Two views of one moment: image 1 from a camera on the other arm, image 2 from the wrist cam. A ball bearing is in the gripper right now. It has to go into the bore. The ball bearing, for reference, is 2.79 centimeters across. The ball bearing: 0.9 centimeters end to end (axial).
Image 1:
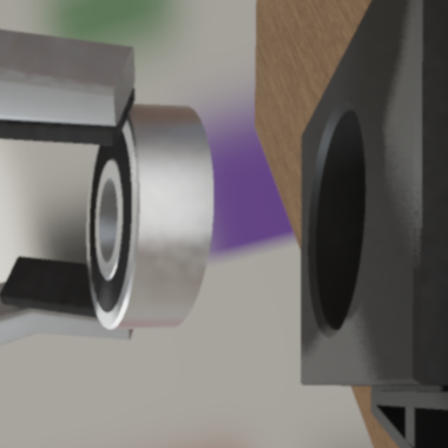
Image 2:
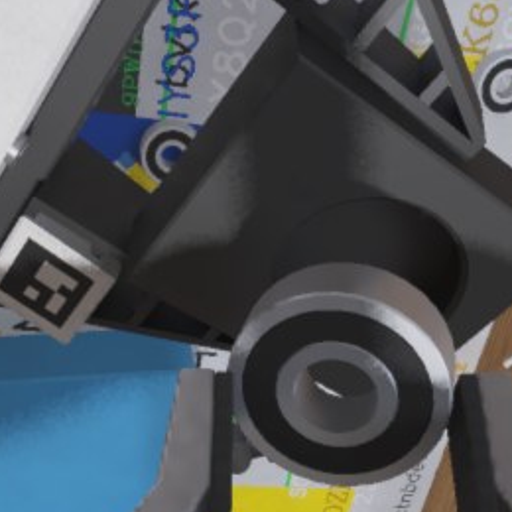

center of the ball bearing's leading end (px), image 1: (171, 221)
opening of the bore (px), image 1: (331, 224)
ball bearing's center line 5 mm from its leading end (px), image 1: (134, 221)
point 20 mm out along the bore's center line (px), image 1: (179, 230)
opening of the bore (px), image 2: (365, 285)
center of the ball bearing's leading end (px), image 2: (345, 362)
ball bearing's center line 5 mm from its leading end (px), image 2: (339, 382)
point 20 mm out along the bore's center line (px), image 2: (380, 378)
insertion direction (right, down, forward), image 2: [0.00, -0.74, 0.67]
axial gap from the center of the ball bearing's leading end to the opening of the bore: 0.0210 m
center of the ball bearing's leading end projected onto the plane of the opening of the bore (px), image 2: (333, 263)
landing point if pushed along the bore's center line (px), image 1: (344, 213)

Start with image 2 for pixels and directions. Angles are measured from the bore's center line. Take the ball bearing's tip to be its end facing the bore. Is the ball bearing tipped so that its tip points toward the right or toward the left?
Its tip points toward the right.

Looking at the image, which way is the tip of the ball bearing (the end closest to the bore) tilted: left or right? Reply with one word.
right

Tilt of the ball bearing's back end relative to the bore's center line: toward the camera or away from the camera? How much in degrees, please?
toward, 15°

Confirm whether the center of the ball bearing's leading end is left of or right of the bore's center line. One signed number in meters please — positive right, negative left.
-0.0042

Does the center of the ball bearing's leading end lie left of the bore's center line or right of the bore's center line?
left

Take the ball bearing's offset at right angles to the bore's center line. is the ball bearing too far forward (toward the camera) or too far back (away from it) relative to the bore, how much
too far forward, 4.9 mm

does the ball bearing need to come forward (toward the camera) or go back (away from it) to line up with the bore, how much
back, 4.9 mm

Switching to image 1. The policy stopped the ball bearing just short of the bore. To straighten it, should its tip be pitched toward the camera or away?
Its tip should be pitched toward the camera.

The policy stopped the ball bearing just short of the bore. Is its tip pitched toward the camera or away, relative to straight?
Its tip is pitched away from the camera.
